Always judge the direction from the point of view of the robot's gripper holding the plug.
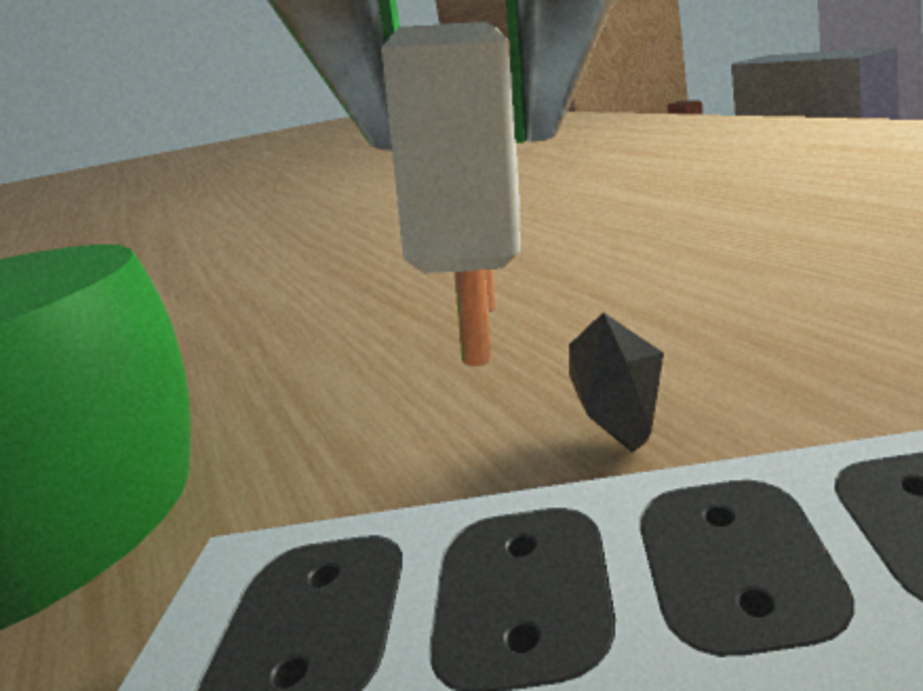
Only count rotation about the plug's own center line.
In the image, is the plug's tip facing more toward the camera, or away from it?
Away
